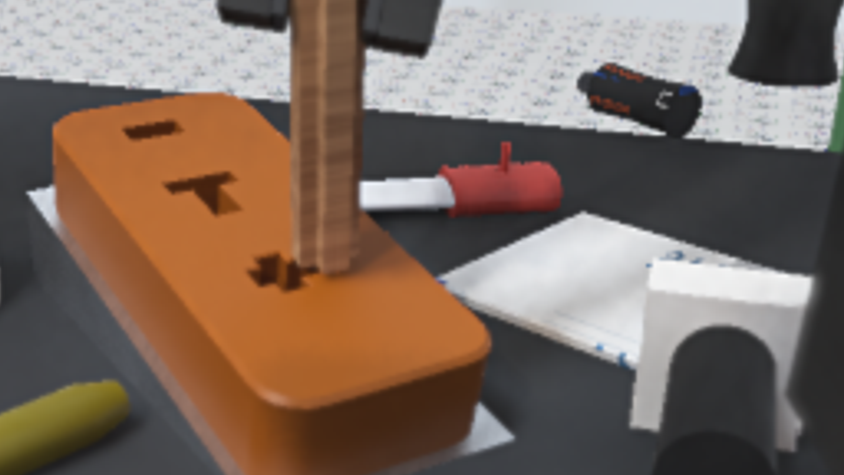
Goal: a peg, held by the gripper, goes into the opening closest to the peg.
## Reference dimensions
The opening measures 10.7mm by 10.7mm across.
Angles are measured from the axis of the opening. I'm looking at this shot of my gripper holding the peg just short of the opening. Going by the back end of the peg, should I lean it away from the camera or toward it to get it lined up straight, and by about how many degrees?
Away from the camera, 2.8°
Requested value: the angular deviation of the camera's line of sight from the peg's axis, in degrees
54.7 degrees
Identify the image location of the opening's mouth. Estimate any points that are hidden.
[281, 270]
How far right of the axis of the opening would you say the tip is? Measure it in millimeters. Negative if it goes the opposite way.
6.9
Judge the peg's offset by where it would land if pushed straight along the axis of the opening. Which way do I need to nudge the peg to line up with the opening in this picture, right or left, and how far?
Left, 6.9 mm
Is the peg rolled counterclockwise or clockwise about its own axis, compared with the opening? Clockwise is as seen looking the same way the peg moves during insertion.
Clockwise
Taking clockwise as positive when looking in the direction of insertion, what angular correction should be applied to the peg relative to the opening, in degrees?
-8.8°
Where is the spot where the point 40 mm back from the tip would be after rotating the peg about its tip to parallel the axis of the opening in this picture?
[350, 29]
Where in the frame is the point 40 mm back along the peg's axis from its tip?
[327, 33]
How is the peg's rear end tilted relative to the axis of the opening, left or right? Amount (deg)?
Left, 4.7 degrees
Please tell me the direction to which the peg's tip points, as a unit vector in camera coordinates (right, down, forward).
[-0.01, 0.78, 0.63]
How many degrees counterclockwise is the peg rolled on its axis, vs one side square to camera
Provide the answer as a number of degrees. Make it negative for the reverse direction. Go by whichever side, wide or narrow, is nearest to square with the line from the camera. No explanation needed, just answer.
21.3
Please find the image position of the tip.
[325, 255]
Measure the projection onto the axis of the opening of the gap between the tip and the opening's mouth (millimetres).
1.6 mm
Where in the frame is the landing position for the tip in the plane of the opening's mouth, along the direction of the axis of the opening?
[324, 263]
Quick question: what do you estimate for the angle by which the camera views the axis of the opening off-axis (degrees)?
56.6 degrees
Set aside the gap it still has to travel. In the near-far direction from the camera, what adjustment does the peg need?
Move it nearer the camera.
